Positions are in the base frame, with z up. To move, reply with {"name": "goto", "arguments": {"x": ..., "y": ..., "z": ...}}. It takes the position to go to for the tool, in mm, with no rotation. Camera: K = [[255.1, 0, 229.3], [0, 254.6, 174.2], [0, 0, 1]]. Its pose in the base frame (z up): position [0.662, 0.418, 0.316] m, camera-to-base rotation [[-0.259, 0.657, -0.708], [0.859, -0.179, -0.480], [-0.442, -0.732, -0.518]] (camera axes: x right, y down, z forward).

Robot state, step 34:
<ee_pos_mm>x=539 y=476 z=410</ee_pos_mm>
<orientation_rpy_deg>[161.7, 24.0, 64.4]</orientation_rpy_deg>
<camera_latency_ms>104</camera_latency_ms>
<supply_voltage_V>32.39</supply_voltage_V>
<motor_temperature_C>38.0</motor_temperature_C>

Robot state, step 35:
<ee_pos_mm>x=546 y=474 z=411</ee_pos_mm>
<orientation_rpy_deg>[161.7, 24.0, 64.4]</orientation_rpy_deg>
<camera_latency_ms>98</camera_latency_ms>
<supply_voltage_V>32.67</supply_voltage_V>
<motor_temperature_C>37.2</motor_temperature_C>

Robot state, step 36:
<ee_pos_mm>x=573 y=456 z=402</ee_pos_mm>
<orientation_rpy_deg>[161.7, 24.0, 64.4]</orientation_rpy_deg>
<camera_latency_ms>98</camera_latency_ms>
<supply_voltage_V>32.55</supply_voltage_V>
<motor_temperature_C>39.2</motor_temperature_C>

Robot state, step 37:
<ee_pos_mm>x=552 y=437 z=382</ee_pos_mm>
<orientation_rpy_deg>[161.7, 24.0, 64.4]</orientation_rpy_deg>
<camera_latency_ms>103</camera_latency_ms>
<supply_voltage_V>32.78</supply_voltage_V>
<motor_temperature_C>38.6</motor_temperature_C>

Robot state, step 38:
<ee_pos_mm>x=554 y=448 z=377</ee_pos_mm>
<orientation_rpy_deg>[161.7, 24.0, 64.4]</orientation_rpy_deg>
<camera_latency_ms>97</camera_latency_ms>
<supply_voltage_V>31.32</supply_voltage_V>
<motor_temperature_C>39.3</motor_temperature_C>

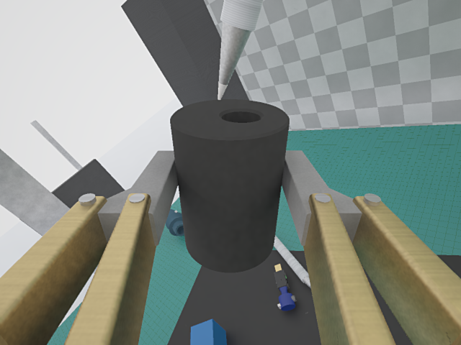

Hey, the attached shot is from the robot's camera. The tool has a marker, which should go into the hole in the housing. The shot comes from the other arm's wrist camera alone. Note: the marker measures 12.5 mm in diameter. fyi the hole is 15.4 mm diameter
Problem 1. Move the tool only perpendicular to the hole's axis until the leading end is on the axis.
{"name": "goto", "arguments": {"x": 561, "y": 459, "z": 374}}
